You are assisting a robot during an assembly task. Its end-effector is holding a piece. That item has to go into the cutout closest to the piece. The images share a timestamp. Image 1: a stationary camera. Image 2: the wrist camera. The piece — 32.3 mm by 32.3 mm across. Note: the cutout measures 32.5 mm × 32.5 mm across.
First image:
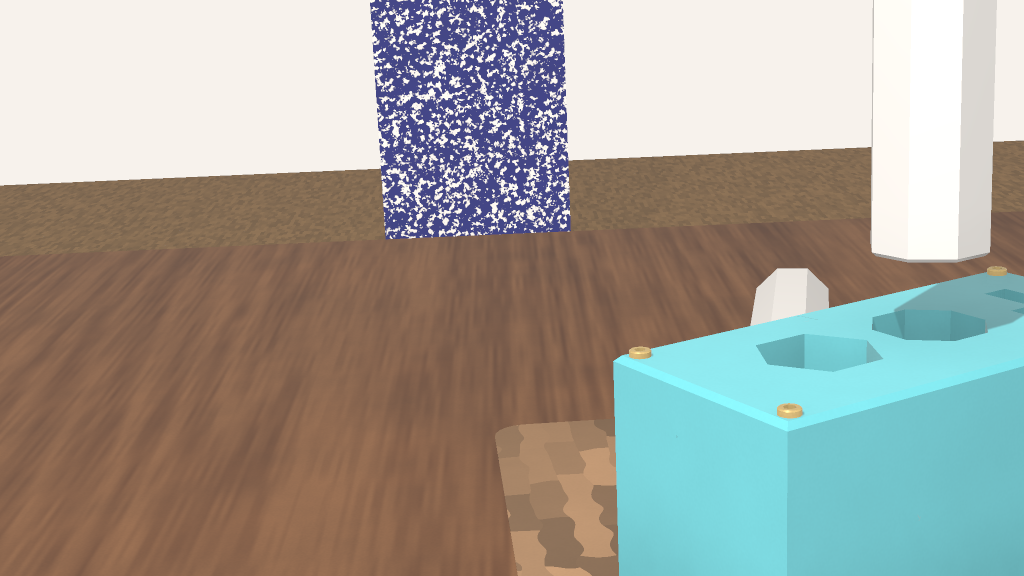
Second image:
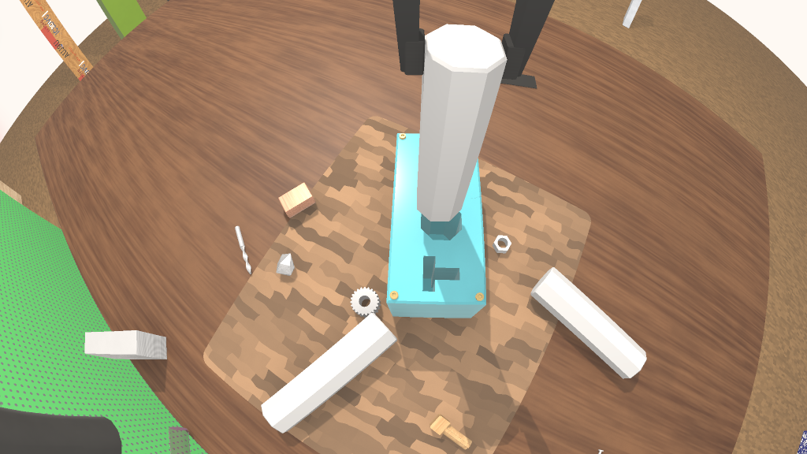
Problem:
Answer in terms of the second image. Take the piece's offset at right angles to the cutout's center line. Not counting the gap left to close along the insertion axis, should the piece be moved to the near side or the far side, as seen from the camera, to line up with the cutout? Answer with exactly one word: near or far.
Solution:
near
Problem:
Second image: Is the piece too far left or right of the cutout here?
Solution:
left
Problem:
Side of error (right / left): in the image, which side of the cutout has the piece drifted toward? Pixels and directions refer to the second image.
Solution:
Left
